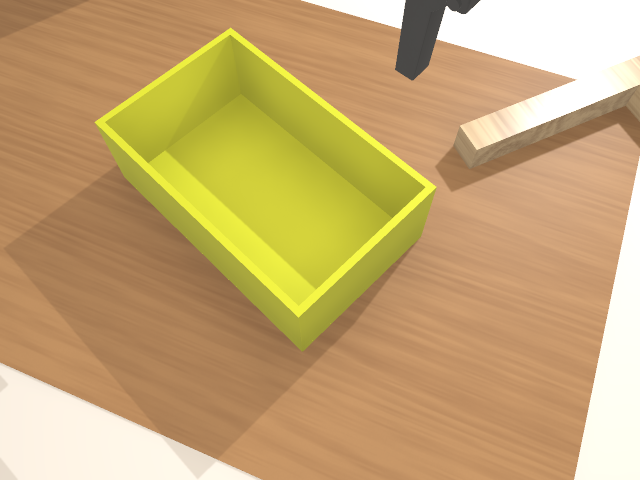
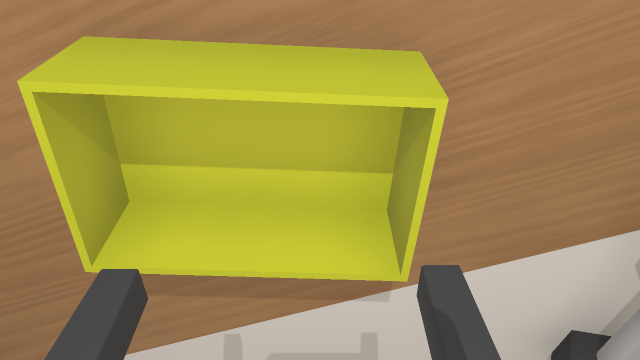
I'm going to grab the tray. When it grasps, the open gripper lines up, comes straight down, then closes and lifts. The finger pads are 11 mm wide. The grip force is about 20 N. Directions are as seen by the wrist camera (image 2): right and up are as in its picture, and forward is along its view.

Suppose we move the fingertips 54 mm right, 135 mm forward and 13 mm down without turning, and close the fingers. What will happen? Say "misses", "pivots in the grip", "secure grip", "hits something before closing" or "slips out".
hits something before closing

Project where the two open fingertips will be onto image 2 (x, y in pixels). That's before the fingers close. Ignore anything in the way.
(341, 249) and (462, 247)

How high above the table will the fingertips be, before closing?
31 mm

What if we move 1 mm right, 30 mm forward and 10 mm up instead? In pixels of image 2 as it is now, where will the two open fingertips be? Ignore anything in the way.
(186, 228) and (400, 225)

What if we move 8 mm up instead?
(143, 251) and (418, 248)

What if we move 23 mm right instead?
(238, 284) and (514, 281)

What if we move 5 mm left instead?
(121, 284) and (396, 281)
